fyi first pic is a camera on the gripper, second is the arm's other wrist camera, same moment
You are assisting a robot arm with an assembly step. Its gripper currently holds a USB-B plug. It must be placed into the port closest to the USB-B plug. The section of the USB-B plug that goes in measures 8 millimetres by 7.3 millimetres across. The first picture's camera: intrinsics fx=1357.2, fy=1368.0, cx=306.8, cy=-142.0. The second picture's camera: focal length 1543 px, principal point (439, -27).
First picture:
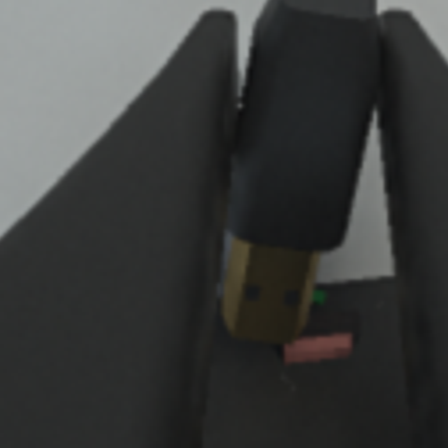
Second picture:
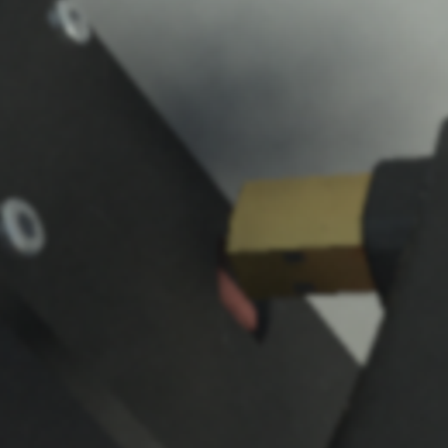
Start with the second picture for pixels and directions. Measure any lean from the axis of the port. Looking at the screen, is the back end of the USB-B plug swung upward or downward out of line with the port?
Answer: downward
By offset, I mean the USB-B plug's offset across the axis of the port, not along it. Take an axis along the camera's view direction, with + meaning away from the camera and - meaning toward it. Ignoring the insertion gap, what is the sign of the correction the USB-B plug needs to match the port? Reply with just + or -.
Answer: +
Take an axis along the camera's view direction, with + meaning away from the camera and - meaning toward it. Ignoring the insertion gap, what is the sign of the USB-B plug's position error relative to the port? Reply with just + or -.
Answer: -
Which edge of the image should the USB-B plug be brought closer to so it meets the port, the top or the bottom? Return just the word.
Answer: bottom
